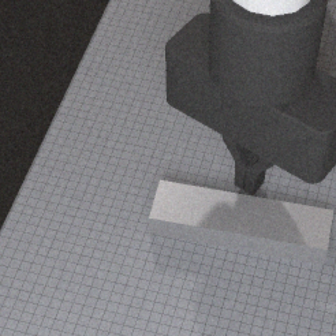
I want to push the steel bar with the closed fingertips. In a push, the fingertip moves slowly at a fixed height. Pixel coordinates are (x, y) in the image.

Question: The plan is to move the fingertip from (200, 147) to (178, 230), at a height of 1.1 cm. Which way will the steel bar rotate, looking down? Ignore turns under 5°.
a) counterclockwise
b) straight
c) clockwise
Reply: a
